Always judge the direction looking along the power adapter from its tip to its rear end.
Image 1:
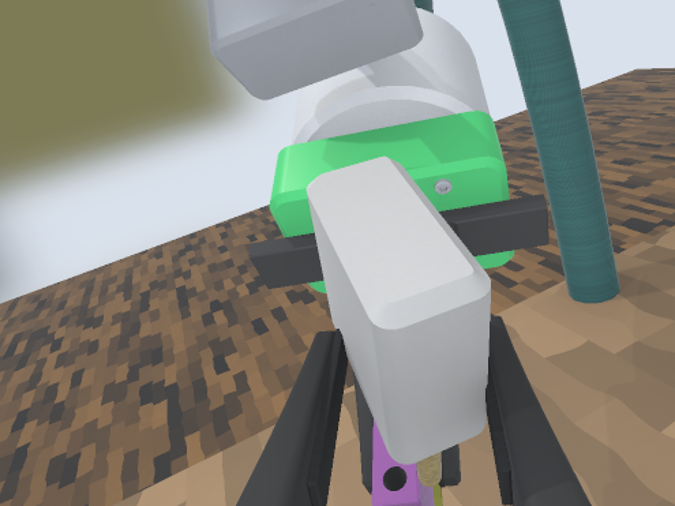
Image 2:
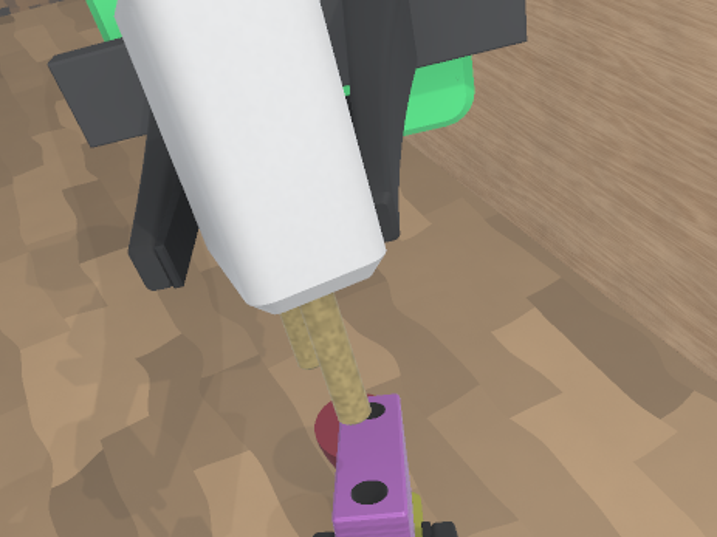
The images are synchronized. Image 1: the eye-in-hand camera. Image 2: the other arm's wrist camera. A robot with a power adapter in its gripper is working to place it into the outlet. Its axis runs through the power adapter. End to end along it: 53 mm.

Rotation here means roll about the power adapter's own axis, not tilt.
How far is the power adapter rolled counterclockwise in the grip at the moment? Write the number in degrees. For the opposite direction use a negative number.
-22
